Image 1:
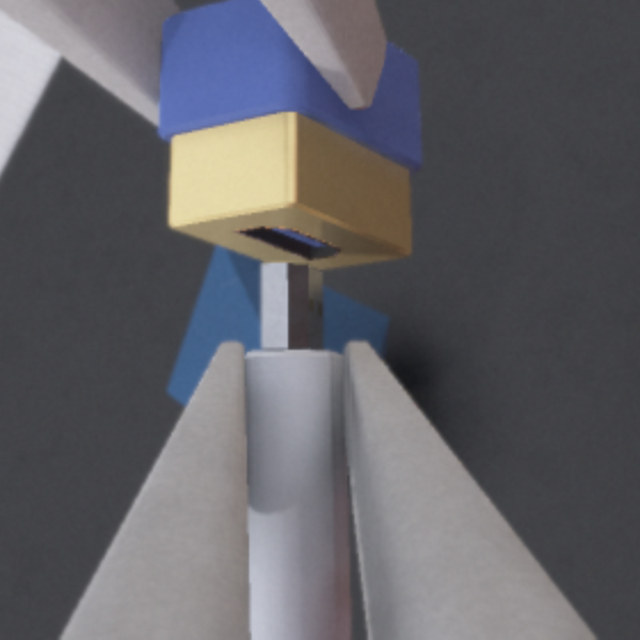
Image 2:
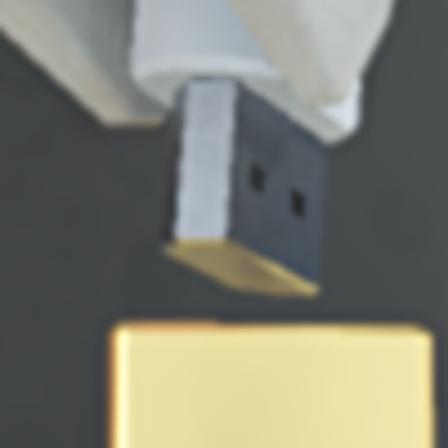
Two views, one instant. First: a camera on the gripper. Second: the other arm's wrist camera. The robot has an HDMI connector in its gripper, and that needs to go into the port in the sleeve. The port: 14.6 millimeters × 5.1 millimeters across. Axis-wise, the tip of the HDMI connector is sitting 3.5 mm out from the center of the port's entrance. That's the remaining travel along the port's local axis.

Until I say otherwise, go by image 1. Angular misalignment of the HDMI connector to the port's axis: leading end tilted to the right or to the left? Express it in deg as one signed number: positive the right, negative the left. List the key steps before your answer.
Leading end at (294, 267)
30 mm back along its center line: (298, 565)
If it were straight, that would be at (295, 567)
The difference has a component of 3.9 px to the right
At about 10.01 px/mm, that's 3.9 / 10.01 = 0.4 mm
Its tail end leans asin(0.4 / 30) = 1° that way, so its leading end points to the left
Final answer: -1
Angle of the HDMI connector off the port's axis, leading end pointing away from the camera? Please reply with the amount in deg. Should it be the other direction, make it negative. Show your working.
If it were straight, the HDMI connector would be seen about 77° from end-on
It's seen about 84° from end-on
Its tail end leans 84 - 77 = 7° further from the camera, so its leading end points nearer to the camera
Final answer: -7
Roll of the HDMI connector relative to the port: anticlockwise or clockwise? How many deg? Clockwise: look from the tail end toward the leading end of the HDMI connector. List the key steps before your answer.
Across its leading end, its midline runs from (273, 267) to (315, 266)
Matched to the port, that would run from (277, 268) to (312, 265)
So it's rolled about 23° clockwise
Final answer: clockwise, 23°
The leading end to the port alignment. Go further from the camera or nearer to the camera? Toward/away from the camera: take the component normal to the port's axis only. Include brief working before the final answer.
Image 1: leading end at (294, 267), port at (294, 242)
Image 2: leading end at (234, 269), port at (265, 336)
Let g be the gap along the axis, d the offset away from image 1's camera, and s the offset to the right in image 1
s ≈ 0.0 mm
In image 1 it looks 2.6 mm out along the axis: 0.97 g + 0.25 d = 2.6
In image 2 it looks -1.7 mm across the axis (right is positive): 0.52 d - 0.85 s = -1.7
Solving: g = 3.5 mm, d = -3.3 mm
Final answer: further
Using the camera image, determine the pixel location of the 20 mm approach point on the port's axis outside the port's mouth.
(294, 430)
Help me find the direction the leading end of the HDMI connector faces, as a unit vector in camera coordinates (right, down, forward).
[-0.01, -0.97, 0.26]
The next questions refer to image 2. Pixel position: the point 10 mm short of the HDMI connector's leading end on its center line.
(246, 91)
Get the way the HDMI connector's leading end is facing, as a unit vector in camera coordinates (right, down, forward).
[-0.08, 0.95, -0.30]
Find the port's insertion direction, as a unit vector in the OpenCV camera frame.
[-0.01, 0.98, -0.18]
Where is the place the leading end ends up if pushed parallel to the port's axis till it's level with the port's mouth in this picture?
(234, 334)
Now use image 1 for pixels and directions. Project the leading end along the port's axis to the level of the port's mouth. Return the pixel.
(294, 235)
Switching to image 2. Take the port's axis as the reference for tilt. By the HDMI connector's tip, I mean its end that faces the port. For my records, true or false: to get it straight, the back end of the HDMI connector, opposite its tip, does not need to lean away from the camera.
True
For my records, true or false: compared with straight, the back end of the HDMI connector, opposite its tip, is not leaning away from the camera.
False
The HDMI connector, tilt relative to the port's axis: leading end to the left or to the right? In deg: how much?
left, 3°
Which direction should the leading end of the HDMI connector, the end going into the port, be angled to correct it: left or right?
right
